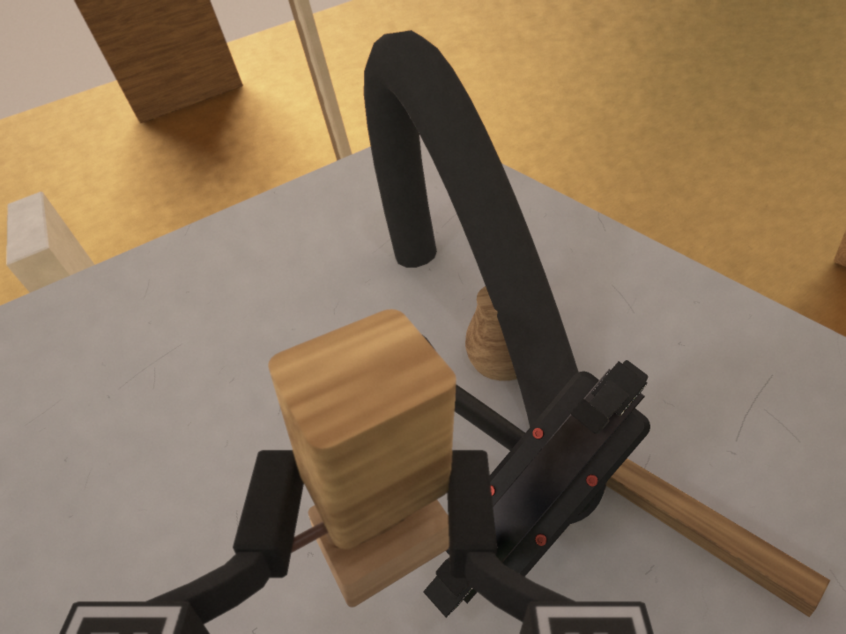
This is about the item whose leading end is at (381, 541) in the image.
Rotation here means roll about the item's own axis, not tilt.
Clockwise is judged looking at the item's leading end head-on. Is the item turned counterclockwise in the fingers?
No
